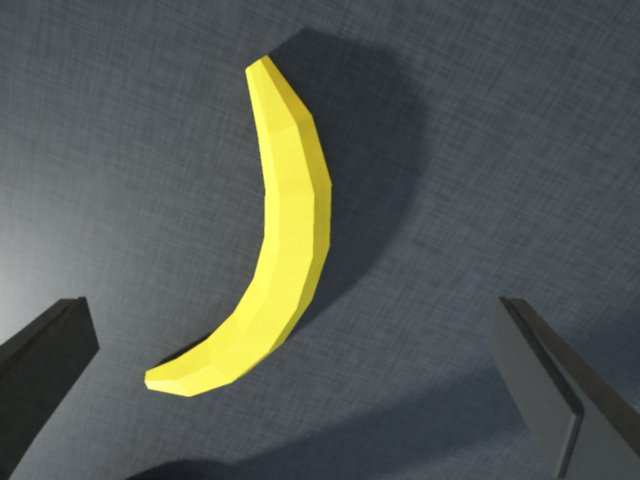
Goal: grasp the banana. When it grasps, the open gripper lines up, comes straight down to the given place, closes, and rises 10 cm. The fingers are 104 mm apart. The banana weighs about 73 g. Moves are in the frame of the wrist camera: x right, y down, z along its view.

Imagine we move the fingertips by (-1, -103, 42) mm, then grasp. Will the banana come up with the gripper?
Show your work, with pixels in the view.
Open fingertips: (150, 11) and (443, 7)
Their height above the table: 11 mm
Way in: clear.
Between the pads: nothing. They close 14 mm to the side of it.
Answer: No
